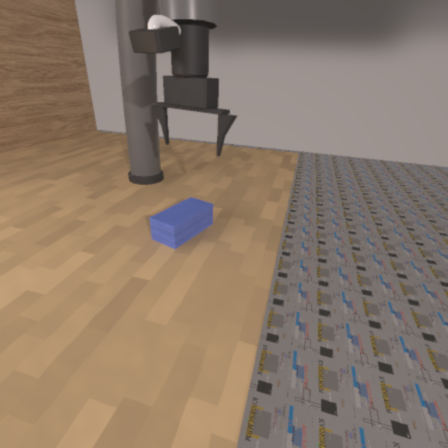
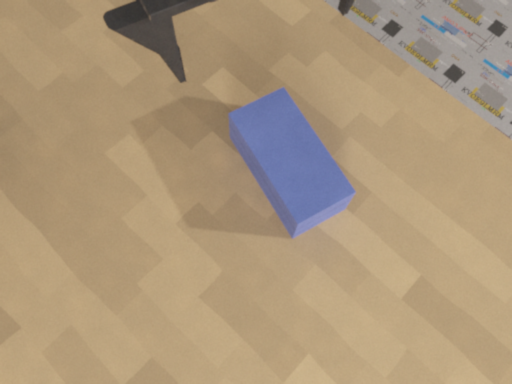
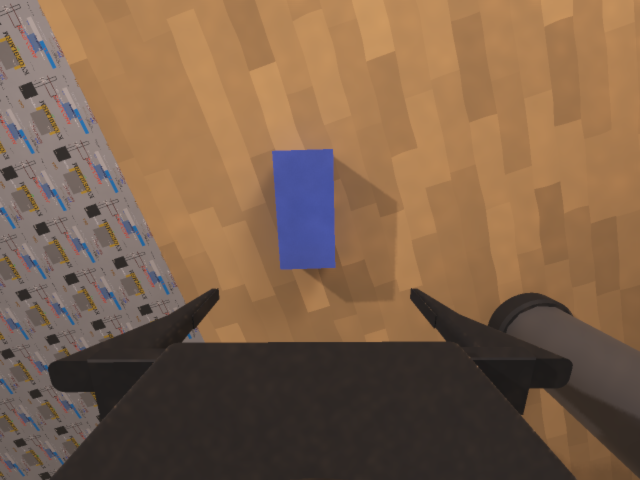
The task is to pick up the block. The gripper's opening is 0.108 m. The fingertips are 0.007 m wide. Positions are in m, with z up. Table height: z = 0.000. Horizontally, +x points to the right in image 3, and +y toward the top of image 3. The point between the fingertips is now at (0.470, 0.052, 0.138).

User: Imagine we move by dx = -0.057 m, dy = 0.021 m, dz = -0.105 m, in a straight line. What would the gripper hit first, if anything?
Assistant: The block

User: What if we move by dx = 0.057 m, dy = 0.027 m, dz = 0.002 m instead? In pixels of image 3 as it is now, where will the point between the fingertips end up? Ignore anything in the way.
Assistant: (421, 247)

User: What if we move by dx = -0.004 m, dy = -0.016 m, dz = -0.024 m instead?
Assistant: (310, 300)
